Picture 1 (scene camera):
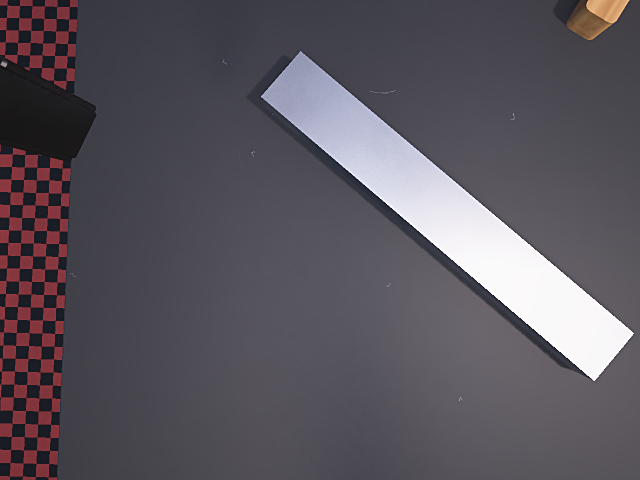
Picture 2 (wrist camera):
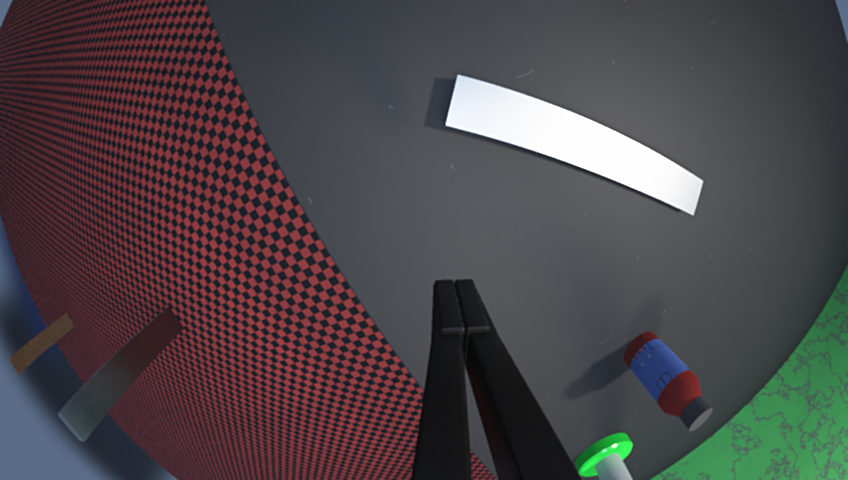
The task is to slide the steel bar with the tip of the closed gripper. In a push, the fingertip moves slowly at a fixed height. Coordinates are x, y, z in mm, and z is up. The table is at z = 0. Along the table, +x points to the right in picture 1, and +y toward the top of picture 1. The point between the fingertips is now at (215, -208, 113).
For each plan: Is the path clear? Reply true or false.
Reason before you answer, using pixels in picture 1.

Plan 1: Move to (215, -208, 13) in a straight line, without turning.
Path of the gripper's tip: (63, 124) to (199, 190)
Height above the table: 113 mm to 13 mm
Nothing is in the way.
Answer: true
